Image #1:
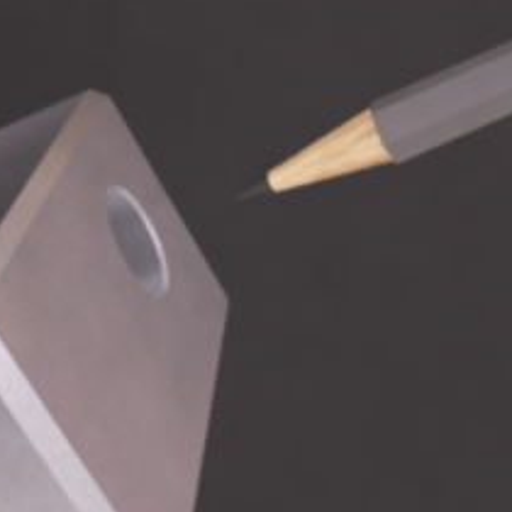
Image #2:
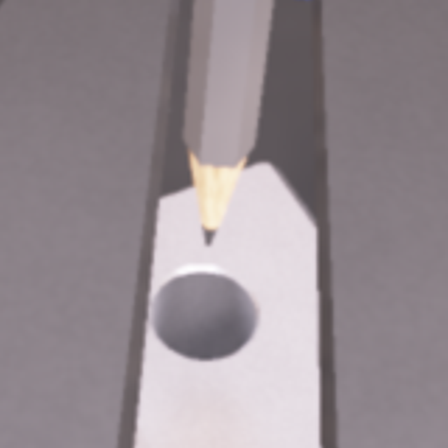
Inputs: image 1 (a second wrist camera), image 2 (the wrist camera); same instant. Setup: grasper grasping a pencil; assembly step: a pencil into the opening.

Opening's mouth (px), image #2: (203, 311)
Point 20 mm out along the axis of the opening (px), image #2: (205, 219)
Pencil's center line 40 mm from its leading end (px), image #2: (227, 61)
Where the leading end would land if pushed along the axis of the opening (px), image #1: (139, 243)
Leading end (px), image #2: (208, 243)
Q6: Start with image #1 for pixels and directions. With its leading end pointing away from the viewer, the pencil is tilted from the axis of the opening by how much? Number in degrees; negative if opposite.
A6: 7
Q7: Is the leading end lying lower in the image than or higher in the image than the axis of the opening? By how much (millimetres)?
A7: Lower, 0.5 mm
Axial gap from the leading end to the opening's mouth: 14.8 mm
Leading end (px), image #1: (236, 198)
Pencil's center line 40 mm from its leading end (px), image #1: (488, 87)
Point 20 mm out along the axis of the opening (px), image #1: (268, 179)
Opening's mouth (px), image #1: (138, 240)
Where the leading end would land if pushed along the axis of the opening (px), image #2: (206, 311)
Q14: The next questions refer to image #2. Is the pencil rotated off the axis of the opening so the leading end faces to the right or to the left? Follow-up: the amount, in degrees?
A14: Left, 3 deg
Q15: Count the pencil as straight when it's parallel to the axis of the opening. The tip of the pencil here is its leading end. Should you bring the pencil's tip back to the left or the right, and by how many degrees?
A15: The right, 3°
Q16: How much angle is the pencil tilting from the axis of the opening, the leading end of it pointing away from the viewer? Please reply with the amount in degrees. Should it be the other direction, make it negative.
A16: 7
